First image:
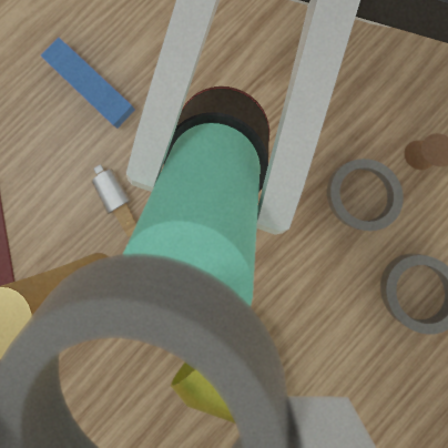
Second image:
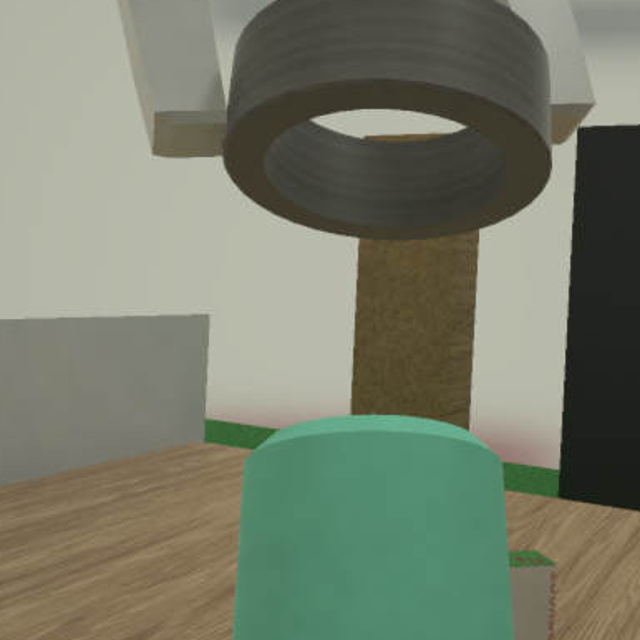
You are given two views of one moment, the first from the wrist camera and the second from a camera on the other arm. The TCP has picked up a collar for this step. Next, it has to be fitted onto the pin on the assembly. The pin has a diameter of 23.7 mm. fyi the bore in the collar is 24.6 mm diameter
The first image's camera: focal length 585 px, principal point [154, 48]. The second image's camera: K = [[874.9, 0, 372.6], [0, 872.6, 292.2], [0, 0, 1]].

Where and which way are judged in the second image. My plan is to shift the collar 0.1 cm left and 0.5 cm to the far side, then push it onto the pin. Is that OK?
No. Swing the collar's rear end 2.8° left and 5.4° to the far side, pivoting on its leading end. Then make that move, and guide it straight on.

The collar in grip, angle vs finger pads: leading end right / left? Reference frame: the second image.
Left

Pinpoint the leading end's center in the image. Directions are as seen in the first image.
[151, 380]

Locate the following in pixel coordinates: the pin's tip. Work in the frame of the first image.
[182, 290]

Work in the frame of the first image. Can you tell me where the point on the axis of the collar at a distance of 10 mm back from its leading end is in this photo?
[130, 440]

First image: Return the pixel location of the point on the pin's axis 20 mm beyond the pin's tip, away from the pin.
[160, 376]

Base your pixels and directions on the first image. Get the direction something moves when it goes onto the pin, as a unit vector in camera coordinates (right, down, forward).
[0.20, -0.20, 0.96]

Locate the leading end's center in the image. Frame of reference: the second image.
[385, 175]

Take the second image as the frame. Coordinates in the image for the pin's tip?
[373, 447]

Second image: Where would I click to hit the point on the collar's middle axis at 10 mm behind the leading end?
[390, 91]

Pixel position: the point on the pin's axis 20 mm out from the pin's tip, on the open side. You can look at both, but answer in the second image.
[373, 258]

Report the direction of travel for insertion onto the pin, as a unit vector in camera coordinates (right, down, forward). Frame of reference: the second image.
[0.00, 0.90, -0.44]

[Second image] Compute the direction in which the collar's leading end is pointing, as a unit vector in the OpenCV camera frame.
[-0.05, 0.94, -0.35]

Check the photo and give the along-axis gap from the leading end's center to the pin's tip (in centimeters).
2.7 cm

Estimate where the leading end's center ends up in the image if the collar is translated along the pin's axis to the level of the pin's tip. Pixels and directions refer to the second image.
[387, 431]

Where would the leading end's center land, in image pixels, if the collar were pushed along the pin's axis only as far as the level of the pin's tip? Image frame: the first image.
[183, 262]
